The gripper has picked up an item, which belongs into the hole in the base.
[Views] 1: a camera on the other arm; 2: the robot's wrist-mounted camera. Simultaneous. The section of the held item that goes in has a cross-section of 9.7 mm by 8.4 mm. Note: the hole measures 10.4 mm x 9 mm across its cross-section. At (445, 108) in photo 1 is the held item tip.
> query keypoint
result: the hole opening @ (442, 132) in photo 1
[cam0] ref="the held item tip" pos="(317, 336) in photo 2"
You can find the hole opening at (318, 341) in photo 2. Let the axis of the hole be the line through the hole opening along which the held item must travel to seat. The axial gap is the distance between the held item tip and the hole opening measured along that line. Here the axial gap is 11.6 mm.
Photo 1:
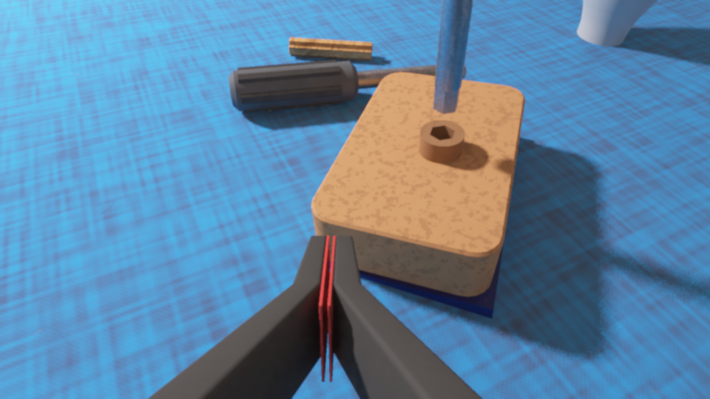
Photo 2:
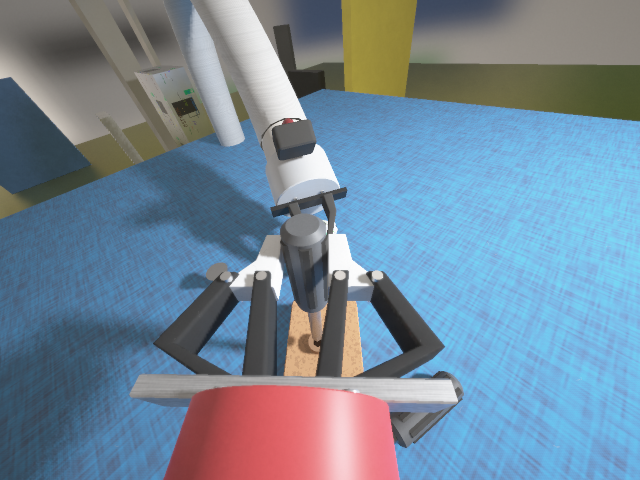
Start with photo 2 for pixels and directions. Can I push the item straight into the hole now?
Yes. It's lined up and straight, so guide it straight in.
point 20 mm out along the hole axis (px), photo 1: (447, 88)
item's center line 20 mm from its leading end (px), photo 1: (450, 59)
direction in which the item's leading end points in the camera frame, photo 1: [0.05, 0.70, 0.71]
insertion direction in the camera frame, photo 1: [0.05, 0.70, 0.71]
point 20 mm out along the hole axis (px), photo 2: (316, 332)
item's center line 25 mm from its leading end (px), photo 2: (315, 324)
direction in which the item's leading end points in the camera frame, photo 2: [0.04, 0.69, 0.72]
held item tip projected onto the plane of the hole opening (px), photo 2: (318, 341)
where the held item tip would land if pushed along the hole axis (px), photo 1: (442, 133)
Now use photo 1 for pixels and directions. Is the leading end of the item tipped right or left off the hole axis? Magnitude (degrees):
0°
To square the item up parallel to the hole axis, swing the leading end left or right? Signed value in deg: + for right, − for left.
0
